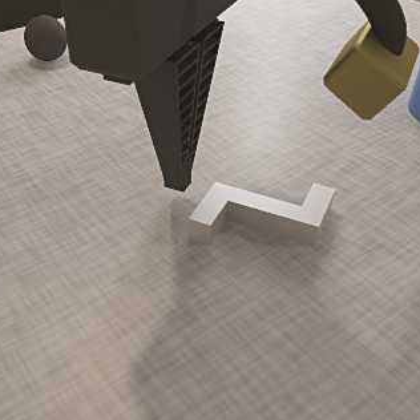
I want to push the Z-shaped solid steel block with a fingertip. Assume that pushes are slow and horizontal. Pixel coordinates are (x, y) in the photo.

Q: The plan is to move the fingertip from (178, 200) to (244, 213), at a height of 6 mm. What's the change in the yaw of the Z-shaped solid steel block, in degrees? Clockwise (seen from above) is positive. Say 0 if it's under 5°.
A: 0
